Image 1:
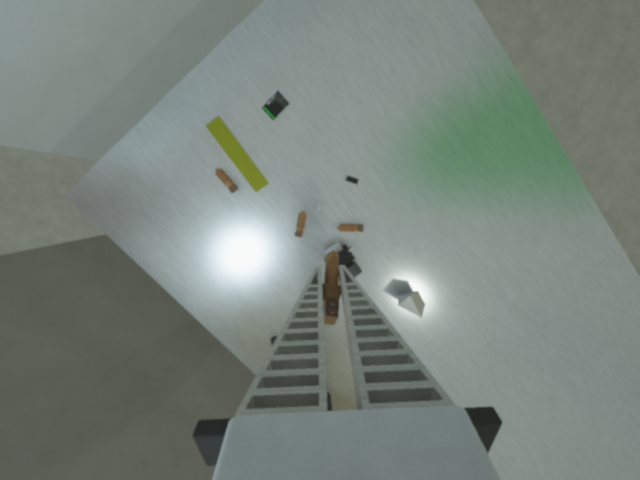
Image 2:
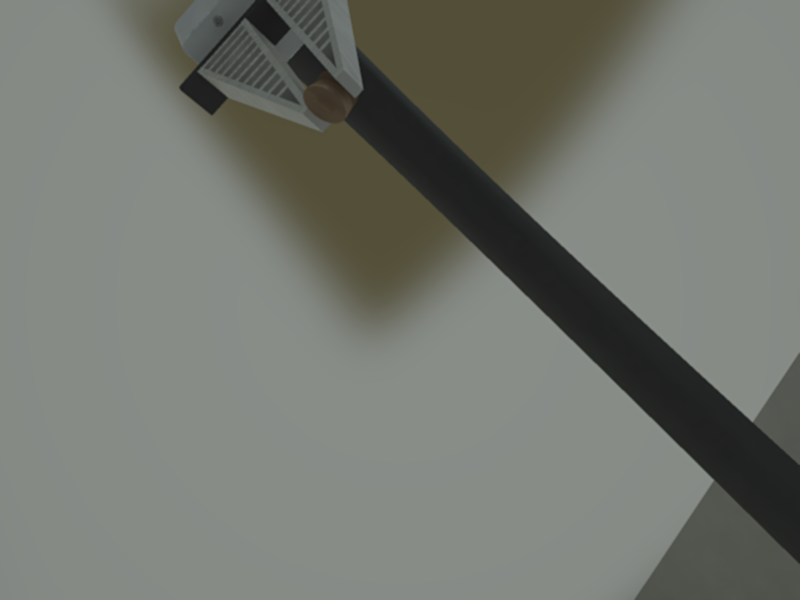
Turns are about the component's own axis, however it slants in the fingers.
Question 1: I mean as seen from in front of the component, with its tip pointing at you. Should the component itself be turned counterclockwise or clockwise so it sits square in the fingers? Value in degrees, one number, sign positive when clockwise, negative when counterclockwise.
10

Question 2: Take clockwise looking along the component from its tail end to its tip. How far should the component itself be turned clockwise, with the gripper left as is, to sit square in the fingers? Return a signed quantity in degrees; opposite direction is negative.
-10

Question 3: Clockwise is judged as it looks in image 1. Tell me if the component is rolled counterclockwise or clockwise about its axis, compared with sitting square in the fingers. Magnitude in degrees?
clockwise, 10 degrees
